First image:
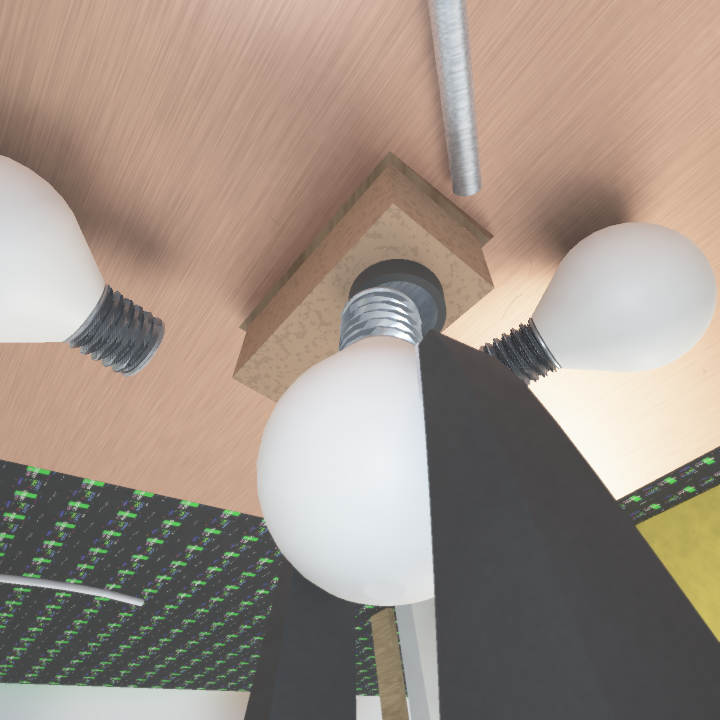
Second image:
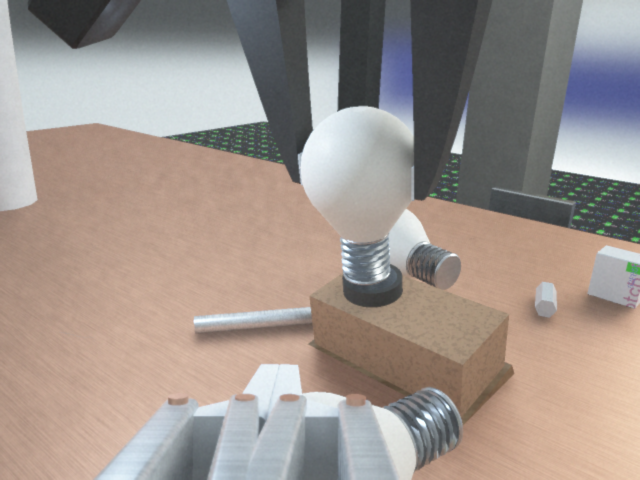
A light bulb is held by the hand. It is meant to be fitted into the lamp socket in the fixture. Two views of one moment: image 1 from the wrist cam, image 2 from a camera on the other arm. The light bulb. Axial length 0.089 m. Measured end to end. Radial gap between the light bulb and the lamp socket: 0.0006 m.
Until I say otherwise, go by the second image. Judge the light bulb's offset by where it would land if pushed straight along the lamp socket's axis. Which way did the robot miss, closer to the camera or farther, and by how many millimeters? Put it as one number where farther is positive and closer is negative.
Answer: -6 mm

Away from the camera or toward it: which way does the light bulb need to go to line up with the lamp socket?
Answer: away

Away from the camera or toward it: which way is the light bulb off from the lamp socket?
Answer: toward

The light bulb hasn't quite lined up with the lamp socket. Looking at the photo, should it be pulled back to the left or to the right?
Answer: It should be pulled back to the right.

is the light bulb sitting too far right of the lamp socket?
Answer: no
